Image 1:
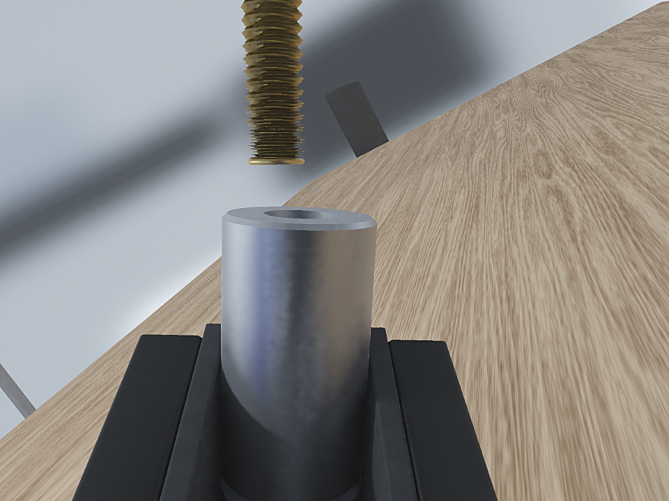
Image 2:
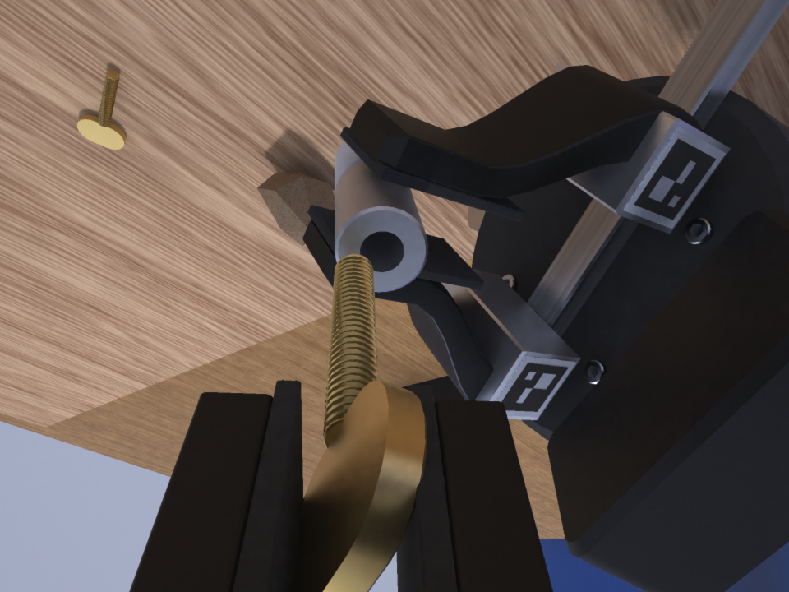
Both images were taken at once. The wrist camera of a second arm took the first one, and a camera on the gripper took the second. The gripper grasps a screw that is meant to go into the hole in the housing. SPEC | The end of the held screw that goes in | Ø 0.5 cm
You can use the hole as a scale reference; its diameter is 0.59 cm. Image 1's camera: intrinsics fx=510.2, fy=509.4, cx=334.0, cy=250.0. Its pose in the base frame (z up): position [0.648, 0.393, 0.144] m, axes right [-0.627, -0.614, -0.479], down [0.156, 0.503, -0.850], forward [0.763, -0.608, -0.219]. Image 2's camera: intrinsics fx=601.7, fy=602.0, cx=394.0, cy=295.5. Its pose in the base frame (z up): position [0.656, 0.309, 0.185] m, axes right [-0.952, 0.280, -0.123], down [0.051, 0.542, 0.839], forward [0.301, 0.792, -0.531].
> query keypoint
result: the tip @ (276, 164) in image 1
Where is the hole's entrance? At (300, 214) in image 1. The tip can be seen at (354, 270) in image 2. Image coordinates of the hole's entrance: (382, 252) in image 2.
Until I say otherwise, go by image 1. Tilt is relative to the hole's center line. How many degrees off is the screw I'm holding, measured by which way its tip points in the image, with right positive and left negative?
3°
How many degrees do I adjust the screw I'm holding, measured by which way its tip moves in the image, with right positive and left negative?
-3°
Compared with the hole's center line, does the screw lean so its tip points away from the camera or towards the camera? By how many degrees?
Towards, 1 degree
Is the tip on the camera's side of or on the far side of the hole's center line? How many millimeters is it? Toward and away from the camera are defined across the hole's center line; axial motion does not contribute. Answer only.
Far side, 3.2 mm
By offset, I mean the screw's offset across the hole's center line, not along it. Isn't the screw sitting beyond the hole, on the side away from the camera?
Yes
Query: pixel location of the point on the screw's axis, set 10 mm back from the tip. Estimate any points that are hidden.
(272, 41)
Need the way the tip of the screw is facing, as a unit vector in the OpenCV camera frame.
[0.01, 0.98, 0.17]
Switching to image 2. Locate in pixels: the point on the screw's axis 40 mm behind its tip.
(350, 543)
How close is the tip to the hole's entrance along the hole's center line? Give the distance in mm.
3.8 mm
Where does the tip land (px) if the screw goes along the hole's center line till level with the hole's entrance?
(353, 257)
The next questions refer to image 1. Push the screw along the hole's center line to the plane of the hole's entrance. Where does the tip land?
(275, 208)
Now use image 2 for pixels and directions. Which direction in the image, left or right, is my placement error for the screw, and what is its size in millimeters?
Left, 3.9 mm
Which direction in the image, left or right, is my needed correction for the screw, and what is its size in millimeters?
Right, 3.9 mm
